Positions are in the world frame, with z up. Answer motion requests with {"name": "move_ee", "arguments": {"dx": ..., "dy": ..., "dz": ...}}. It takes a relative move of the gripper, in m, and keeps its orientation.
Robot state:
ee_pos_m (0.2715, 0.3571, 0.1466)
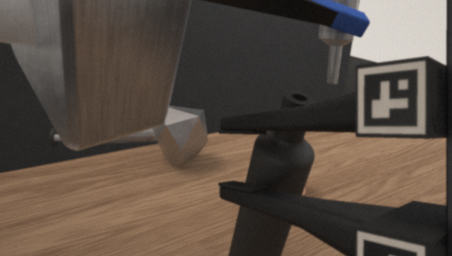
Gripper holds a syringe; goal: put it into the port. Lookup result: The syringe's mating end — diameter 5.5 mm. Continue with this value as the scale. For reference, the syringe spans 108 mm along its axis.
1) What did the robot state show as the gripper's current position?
(0.2715, 0.3571, 0.1466)

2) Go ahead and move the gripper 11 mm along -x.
{"name": "move_ee", "arguments": {"dx": -0.0110, "dy": 0.0000, "dz": 0.0000}}
